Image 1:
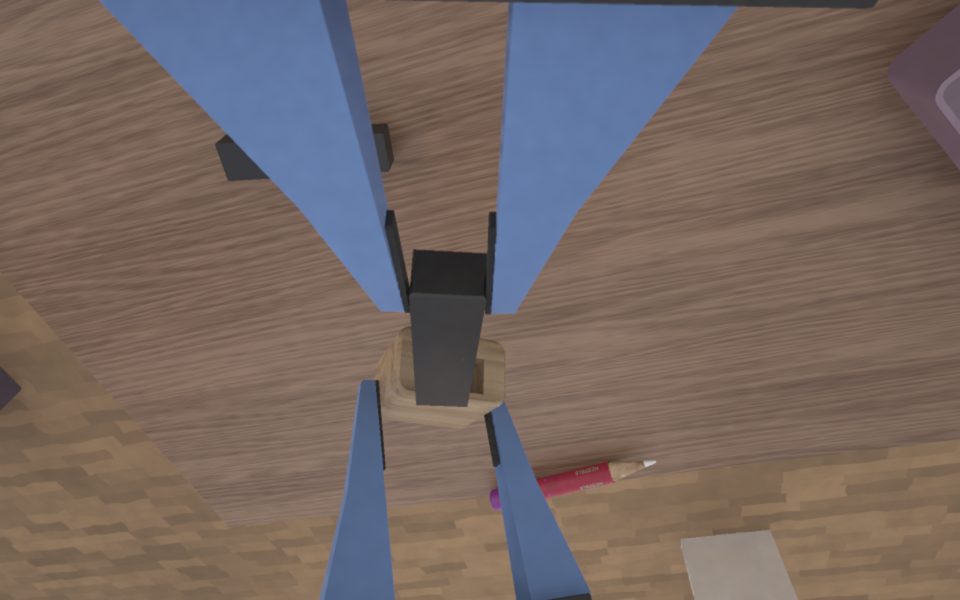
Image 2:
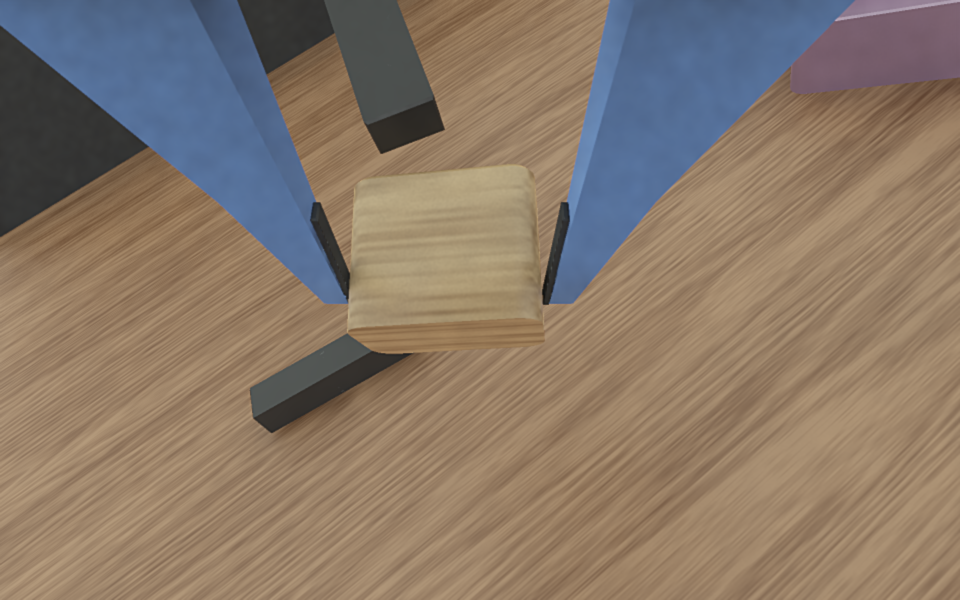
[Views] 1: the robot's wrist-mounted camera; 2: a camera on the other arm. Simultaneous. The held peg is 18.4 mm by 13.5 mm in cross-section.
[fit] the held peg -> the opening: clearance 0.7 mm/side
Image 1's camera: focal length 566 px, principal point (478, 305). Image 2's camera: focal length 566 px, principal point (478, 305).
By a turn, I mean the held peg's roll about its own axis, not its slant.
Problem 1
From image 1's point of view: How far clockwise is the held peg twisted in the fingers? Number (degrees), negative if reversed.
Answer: 0
